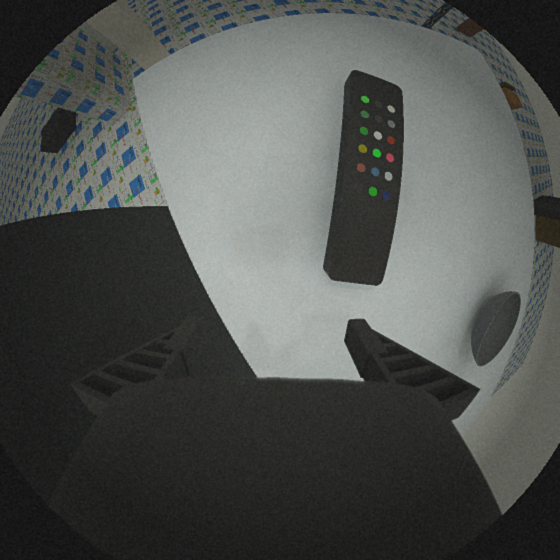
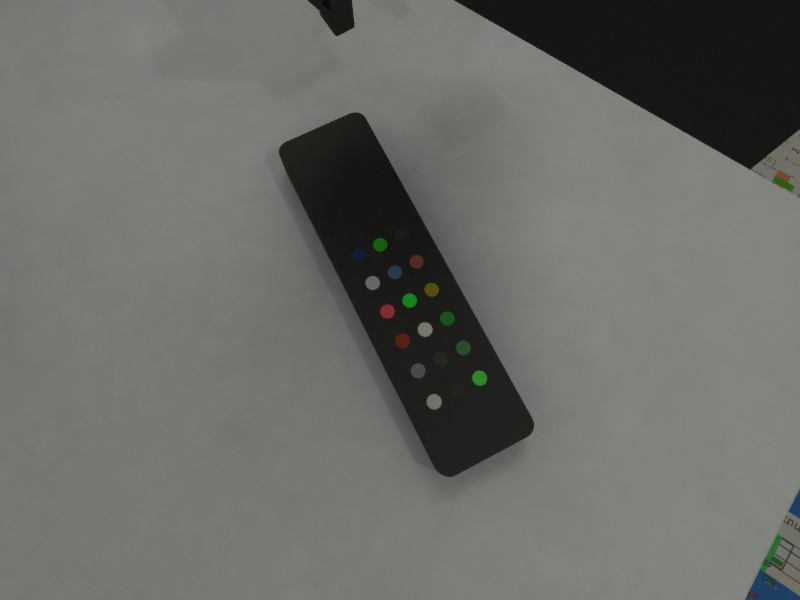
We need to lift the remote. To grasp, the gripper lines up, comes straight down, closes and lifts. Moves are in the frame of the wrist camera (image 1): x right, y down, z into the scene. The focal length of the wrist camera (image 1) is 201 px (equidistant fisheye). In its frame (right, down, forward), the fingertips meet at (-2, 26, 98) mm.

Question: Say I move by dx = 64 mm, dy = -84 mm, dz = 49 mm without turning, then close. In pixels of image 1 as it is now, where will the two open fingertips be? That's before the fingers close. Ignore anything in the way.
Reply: (313, 203) and (393, 212)

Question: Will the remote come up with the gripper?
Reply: Yes.
